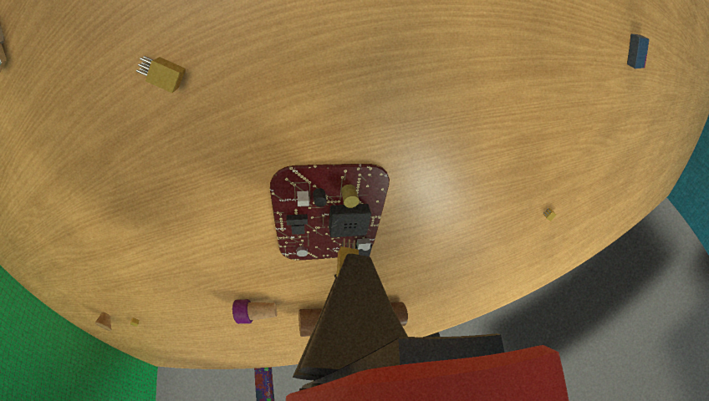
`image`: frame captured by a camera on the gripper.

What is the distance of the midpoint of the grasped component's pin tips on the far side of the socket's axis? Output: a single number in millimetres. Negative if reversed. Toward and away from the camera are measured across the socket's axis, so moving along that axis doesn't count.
-1
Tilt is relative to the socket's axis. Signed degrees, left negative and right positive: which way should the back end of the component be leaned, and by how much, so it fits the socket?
+11°
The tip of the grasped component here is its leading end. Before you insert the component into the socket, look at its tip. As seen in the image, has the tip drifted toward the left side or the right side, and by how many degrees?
The right side, 11 degrees
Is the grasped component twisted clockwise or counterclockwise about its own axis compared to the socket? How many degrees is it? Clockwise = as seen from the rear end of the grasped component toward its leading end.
Hard to tell from this view: somewhere between 18 degrees clockwise and 13 degrees counterclockwise. A closer look or another angle would help.
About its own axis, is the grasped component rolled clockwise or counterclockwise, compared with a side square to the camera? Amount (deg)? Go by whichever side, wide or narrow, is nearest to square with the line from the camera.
Unclear from this view: probably between 19 degrees clockwise and 12 degrees counterclockwise. A closer look or another angle would help.
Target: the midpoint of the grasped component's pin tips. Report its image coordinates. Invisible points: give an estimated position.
(348, 241)
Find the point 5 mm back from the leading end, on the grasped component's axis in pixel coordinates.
(348, 249)
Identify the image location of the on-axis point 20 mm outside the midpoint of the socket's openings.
(357, 257)
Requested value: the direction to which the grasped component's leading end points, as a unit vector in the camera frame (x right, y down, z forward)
[0.01, -0.70, 0.71]
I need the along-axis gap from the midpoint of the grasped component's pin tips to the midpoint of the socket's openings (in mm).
10 mm
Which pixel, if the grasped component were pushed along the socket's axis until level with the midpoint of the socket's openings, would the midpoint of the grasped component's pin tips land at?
(345, 226)
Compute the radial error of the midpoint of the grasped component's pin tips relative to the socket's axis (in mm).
3 mm
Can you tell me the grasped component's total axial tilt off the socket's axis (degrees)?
11 degrees
